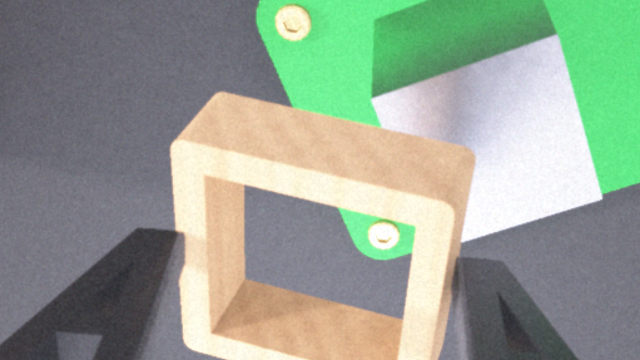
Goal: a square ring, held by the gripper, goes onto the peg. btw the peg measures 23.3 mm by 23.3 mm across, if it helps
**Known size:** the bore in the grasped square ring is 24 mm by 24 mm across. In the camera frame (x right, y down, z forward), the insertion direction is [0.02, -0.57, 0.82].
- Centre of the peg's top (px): [490, 150]
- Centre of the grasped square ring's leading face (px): [334, 228]
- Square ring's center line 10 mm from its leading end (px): [308, 277]
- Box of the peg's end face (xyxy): [371, 34, 602, 251]
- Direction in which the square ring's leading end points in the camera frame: [0.29, -0.61, 0.74]
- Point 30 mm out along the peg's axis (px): [516, 284]
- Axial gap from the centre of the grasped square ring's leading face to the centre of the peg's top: 0.0078 m
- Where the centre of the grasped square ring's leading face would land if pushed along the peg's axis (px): [337, 197]

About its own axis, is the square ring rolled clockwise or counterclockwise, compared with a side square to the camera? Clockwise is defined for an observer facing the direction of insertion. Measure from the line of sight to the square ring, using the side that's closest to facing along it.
Counterclockwise

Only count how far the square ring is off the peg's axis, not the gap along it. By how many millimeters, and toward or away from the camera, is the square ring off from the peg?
5.6 mm away from the camera.

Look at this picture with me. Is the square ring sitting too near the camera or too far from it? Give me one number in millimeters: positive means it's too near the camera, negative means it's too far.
-5.6 mm

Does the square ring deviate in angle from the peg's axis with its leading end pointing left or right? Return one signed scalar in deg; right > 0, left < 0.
16

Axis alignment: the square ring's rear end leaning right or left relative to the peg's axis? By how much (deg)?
16° left

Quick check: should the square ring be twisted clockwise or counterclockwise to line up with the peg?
counterclockwise

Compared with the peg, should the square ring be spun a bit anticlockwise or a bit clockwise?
anticlockwise

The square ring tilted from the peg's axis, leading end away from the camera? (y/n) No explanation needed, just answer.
No

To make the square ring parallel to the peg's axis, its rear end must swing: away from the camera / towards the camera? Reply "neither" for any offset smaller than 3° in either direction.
Towards
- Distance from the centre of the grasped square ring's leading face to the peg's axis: 0.0206 m
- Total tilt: 16°
